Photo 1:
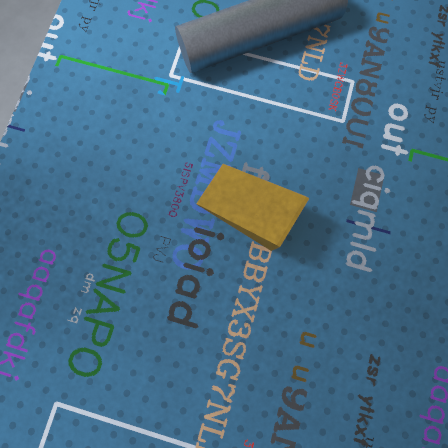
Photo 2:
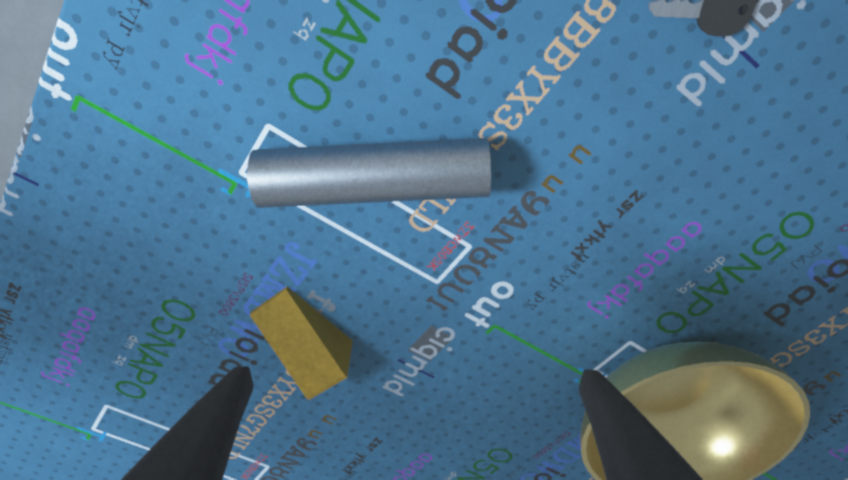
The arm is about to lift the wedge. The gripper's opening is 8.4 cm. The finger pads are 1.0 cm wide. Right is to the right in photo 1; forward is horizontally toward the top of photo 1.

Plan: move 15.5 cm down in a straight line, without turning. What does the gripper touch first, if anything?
The solid steel rod
